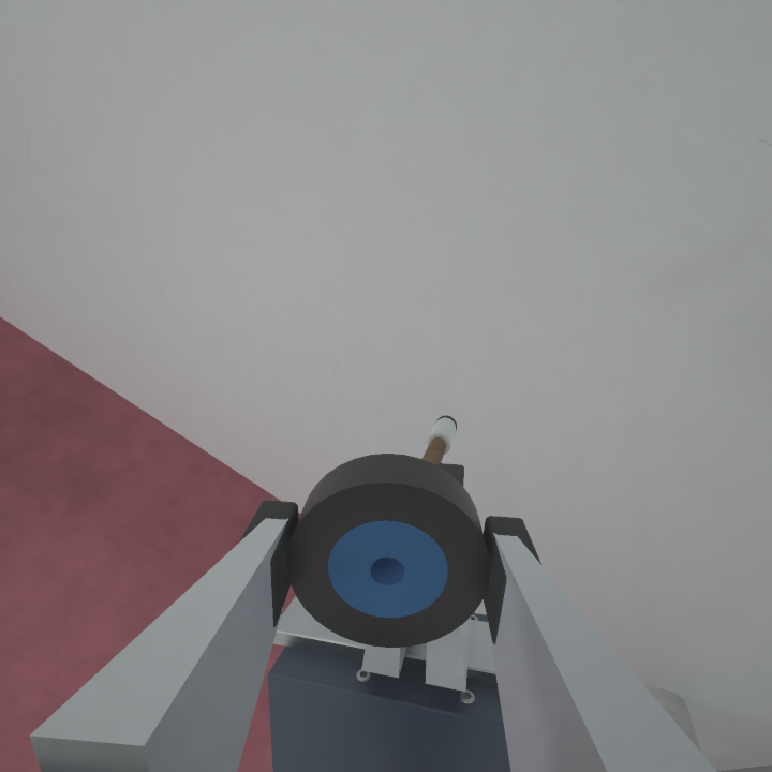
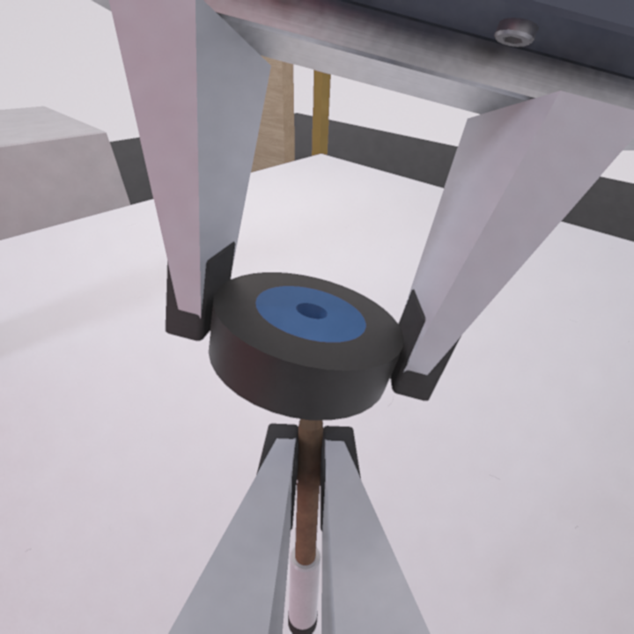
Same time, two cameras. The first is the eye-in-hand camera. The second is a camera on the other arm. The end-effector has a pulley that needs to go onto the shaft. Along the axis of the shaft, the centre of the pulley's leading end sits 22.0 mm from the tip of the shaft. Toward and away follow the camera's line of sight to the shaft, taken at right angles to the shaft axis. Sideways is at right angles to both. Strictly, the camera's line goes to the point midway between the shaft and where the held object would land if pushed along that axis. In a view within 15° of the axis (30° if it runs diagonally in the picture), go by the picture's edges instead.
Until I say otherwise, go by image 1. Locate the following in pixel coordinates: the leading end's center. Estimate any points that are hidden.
[389, 532]

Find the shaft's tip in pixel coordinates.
[417, 494]

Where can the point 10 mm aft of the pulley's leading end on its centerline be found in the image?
[388, 558]

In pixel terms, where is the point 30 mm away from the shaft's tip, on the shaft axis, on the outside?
[396, 544]

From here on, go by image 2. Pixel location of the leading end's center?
[300, 356]

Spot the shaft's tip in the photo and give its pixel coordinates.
[311, 422]

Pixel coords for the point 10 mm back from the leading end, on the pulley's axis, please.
[308, 324]

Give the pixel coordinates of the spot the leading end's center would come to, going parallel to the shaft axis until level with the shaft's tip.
[298, 425]

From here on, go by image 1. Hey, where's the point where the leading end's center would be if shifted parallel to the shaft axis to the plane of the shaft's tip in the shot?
[406, 497]

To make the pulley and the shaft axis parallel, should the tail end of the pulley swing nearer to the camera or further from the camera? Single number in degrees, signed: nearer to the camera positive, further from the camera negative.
4

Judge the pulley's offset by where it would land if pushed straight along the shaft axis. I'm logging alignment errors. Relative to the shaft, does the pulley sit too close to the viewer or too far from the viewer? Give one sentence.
It sits too far from the viewer.

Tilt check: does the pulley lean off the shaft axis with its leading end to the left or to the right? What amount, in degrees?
14° left

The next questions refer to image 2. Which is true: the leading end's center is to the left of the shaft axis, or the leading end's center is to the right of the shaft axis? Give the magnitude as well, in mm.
4 mm left

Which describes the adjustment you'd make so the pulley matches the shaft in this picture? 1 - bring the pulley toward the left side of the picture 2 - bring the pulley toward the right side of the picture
2
